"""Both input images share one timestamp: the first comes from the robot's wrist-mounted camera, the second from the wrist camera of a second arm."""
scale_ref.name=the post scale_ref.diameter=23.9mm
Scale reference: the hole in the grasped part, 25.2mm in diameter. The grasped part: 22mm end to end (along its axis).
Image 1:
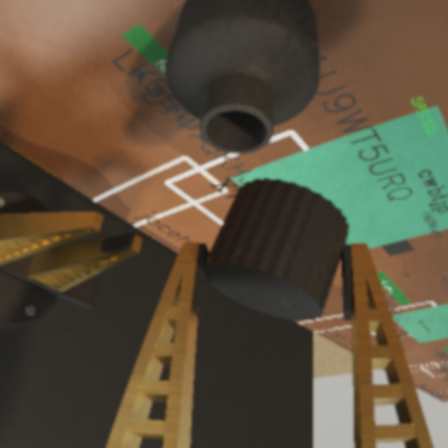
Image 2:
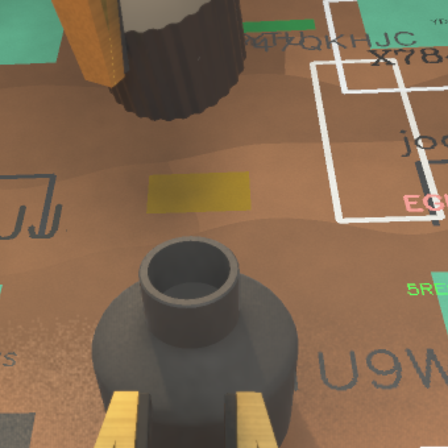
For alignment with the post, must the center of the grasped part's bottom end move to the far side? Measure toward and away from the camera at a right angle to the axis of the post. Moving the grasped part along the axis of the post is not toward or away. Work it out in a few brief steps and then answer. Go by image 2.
Image 2: leading end at (175,61), post at (188,269)
Image 1: leading end at (292,214), post at (236,131)
Let g be the gap along the axis, d the offset away from image 2's camera, and s the offset to the right in image 2
s ≈ 0.5 mm
In image 2 it looks 42.4 mm out along the axis: 0.72 g + 0.69 d = 42.4
In image 1 it looks 19.1 mm out along the axis: 0.74 g - 0.46 d + 0.49 s = 19.1
Solving: g = 38.6 mm, d = 21.1 mm
So: no
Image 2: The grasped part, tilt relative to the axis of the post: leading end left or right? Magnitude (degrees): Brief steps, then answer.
Leading end at (175,61)
10 mm back along its center line: (164,22)
If it were straight, that would be at (171,11)
The difference has a component of 7.6 px left
At about 5.14 px/mm, that's 7.6 / 5.14 = 1.5 mm
Its back end leans asin(1.5 / 10) = 9° that way, so its leading end points right
So: 9° right
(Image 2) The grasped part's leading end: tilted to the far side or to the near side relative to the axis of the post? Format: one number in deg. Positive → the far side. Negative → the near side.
17
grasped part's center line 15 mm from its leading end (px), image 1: (271,267)
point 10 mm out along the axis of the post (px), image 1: (233,155)
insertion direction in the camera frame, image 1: [0.02, -0.88, 0.47]
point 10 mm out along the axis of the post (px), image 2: (186,236)
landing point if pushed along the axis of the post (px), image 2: (186,210)
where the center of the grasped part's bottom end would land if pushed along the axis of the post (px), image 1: (292,105)
